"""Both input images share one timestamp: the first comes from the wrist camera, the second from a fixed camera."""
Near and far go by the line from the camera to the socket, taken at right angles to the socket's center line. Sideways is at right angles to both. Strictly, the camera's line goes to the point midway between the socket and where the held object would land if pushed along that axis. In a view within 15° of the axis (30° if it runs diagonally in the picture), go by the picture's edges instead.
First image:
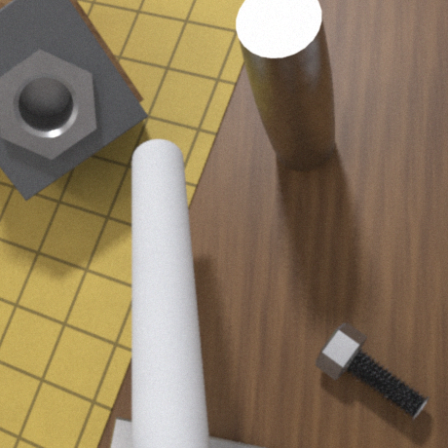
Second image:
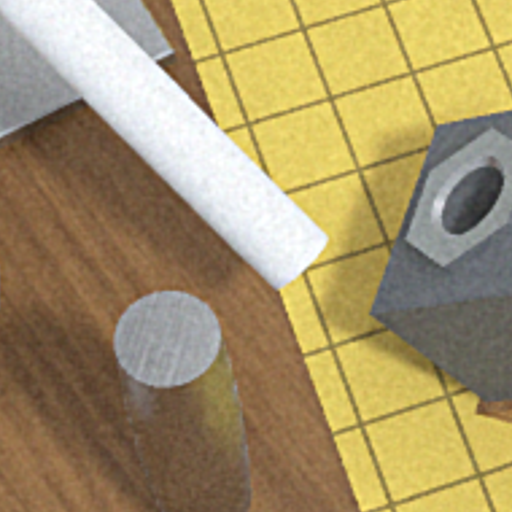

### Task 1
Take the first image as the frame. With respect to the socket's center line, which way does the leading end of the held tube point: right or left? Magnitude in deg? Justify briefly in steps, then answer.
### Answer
Leading end at [157, 160]
50 mm back along its center line: [163, 292]
If it were straight, that would be at [192, 216]
The difference has a component of 24.2 px left
At about 4.58 px/mm, that's 24.2 / 4.58 = 5.3 mm
Its rear end leans asin(5.3 / 50) = 6° that way, so its leading end points right
Answer: 6° right

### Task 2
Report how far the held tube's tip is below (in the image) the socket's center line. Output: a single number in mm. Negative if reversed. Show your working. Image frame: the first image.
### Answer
Leading end at [157, 160], socket at [46, 105]
Gap along the axis ≈ 10.0 mm
Pushed straight in, it lands at [152, 152]
Its miss has a component of 49.3 px toward the bottom of the picture
Scale that way ≈ 3.51 px/mm
Offset = 49.3 / 3.51 = 14.0 mm
Answer: +14.0

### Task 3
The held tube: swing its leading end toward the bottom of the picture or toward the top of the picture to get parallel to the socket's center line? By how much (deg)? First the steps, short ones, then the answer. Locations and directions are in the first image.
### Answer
Leading end at [157, 160]
50 mm back along its center line: [163, 292]
If it were straight, that would be at [192, 216]
The difference has a component of 81.6 px toward the bottom of the picture
At about 4.35 px/mm, that's 81.6 / 4.35 = 18.8 mm
Its rear end leans asin(18.8 / 50) = 22° that way, so its leading end points toward the top of the picture
Answer: 22° down
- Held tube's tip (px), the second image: [300, 262]
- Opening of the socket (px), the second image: [467, 196]
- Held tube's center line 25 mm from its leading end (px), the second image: [207, 169]
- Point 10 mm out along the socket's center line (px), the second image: [432, 168]
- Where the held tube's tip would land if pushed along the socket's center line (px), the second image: [336, 289]
